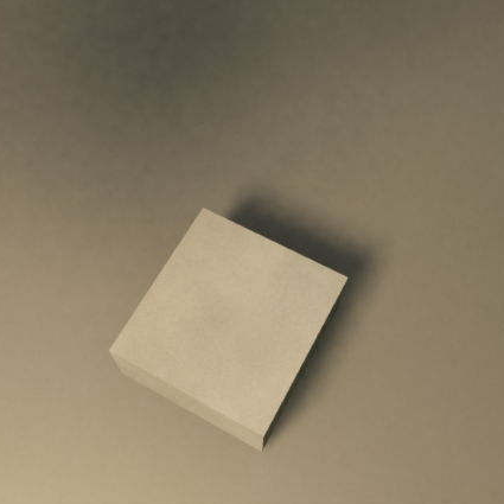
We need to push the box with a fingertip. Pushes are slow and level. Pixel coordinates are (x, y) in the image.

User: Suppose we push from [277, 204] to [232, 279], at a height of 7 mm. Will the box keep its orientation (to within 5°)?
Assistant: No.
